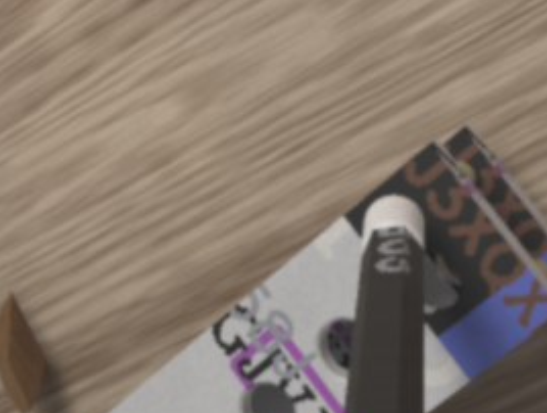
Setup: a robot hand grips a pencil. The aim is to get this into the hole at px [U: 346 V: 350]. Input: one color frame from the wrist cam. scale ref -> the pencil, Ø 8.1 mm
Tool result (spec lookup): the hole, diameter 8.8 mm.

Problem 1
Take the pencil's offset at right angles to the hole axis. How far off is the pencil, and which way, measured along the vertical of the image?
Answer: 21.0 mm toward the top
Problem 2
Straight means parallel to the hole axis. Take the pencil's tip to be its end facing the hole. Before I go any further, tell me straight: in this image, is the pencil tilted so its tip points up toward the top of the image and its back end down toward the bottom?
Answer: Yes
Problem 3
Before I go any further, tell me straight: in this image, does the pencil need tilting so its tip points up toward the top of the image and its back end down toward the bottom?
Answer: No
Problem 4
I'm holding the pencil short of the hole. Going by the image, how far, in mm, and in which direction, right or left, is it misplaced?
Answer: 9.8 mm, right
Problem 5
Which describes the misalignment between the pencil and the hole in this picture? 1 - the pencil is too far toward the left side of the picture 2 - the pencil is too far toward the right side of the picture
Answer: 2
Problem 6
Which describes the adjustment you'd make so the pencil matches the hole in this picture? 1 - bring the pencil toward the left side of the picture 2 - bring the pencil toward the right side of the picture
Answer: 1
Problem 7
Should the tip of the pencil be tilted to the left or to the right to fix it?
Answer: The tip should be tilted to the right.
